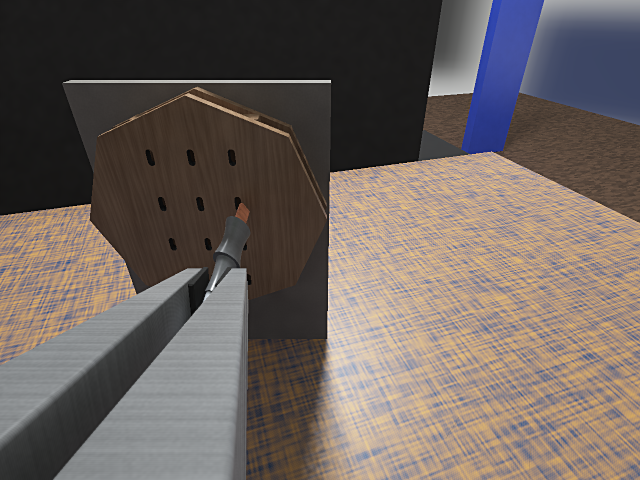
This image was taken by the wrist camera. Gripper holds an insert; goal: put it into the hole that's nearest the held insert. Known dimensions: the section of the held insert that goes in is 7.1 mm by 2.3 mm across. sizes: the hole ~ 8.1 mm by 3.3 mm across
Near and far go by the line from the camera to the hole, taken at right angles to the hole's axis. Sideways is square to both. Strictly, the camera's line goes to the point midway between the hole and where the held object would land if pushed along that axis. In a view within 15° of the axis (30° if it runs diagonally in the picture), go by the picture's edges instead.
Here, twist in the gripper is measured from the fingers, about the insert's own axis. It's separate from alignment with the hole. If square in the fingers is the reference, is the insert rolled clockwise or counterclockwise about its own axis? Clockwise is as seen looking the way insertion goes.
Counterclockwise
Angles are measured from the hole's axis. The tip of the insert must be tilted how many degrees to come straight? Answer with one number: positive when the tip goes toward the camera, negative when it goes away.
-12.7°
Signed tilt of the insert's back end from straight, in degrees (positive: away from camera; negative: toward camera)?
+12.7°
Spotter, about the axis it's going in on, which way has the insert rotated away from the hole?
Counterclockwise
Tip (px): [244, 208]
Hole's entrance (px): [238, 204]
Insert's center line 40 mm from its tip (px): [224, 268]
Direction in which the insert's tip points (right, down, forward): [0.07, -0.71, 0.70]
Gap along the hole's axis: 1.8 mm
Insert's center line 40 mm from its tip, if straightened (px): [228, 253]
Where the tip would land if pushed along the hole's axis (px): [245, 206]
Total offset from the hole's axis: 3.6 mm
